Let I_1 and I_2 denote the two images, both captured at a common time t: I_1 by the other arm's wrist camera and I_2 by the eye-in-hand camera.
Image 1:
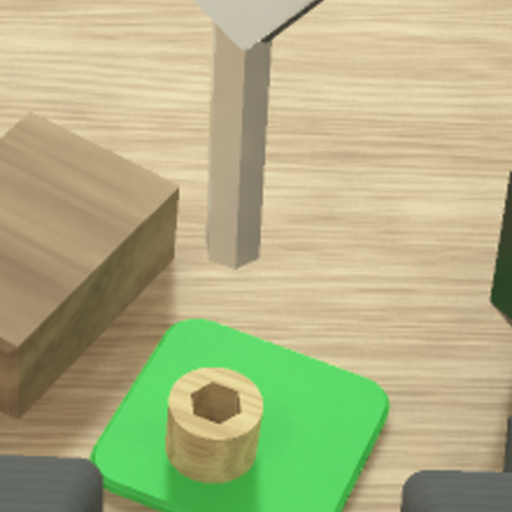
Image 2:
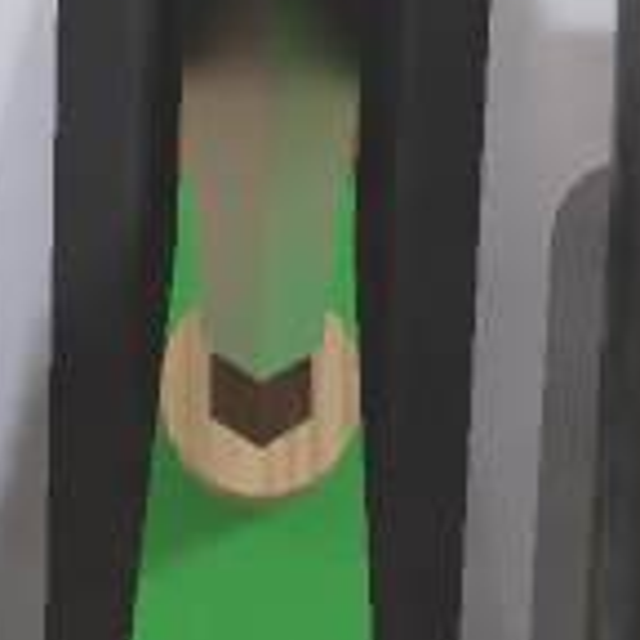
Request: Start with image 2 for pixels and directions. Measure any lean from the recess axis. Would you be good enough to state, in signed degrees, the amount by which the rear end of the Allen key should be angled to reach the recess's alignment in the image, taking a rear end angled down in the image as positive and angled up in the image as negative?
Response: +3°
